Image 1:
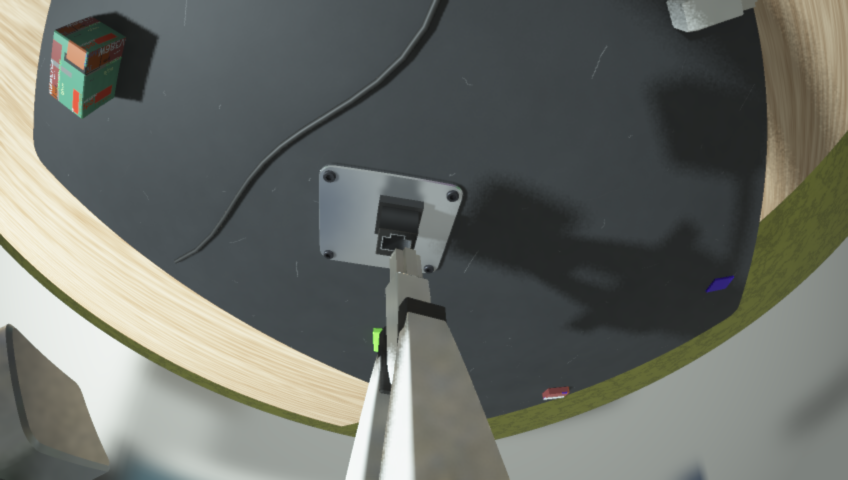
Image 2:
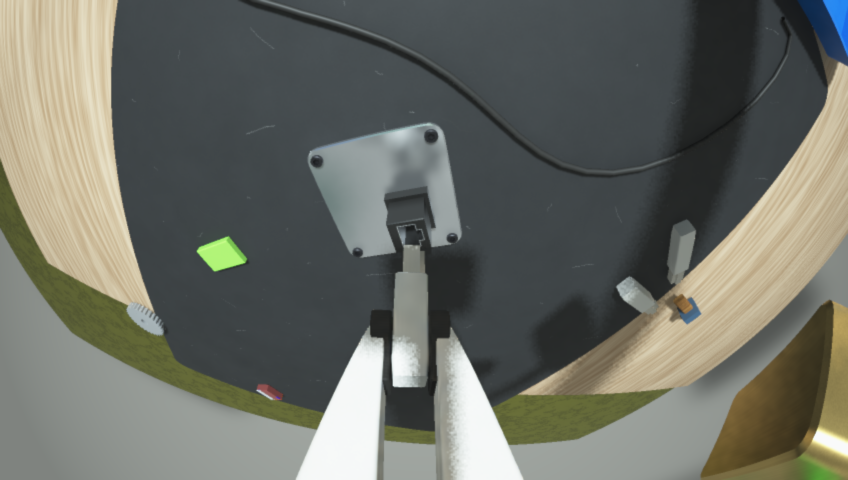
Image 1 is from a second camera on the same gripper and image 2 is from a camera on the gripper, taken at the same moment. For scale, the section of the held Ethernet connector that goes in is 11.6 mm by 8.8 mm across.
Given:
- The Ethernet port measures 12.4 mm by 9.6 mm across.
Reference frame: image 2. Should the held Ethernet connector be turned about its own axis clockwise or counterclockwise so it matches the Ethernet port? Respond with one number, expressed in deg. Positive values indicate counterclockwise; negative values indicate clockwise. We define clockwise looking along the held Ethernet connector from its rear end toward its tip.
+16
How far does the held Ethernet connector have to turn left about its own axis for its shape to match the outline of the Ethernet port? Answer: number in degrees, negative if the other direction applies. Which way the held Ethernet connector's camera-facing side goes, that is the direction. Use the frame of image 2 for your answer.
+16
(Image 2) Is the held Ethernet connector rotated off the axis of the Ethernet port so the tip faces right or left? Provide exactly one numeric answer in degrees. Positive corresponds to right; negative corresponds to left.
-1
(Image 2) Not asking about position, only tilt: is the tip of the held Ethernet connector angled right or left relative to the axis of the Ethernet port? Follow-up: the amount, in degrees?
Left, 1 degree
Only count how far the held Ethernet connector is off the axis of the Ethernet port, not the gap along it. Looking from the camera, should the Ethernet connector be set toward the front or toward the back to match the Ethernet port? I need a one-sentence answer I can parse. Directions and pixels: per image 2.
It should be set toward the front.
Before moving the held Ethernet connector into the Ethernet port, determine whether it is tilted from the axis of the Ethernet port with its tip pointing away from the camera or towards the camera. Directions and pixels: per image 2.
Towards
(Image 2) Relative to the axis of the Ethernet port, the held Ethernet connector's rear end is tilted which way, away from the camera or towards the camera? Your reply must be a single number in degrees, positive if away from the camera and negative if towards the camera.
+5
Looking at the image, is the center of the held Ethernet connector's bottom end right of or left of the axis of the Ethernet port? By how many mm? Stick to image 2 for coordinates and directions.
Right, 1.2 mm
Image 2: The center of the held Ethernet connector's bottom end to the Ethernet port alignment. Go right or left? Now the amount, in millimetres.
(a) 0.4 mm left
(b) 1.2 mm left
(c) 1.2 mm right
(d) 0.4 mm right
b
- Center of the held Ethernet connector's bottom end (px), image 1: (404, 256)
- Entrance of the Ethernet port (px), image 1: (395, 244)
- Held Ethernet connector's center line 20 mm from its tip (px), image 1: (407, 293)
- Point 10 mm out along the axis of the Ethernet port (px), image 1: (394, 261)
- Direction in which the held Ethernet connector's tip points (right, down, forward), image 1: [-0.09, -0.70, 0.71]
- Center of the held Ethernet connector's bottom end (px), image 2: (411, 253)
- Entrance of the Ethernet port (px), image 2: (409, 236)
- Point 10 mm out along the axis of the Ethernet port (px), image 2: (408, 252)
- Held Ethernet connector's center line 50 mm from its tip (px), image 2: (409, 365)
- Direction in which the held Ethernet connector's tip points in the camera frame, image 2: [-0.01, -0.73, 0.68]
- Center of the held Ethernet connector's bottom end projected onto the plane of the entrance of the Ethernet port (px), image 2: (411, 243)
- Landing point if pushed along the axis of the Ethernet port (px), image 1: (405, 246)
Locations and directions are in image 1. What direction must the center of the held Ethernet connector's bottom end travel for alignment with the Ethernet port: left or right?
Left
